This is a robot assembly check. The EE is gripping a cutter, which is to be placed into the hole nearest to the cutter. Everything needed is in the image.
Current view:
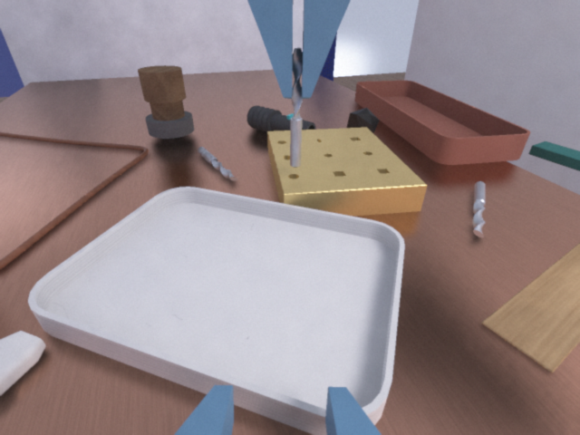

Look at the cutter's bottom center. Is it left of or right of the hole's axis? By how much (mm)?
right, 1 mm

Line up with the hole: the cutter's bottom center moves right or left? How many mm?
left, 1 mm

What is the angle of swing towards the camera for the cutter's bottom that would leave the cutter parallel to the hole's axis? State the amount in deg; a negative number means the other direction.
-2.2

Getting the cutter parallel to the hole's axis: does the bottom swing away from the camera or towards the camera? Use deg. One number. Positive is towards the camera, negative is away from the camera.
-2.2

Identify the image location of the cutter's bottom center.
(295, 165)

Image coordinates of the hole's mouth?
(293, 176)

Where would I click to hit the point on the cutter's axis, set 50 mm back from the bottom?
(296, 91)

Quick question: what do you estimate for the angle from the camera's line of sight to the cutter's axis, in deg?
67.7°

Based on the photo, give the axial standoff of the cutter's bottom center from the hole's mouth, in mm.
9 mm

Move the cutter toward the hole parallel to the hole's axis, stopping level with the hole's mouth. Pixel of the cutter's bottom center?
(295, 177)

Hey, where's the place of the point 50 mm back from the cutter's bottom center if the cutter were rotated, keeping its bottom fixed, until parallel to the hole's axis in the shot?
(296, 91)
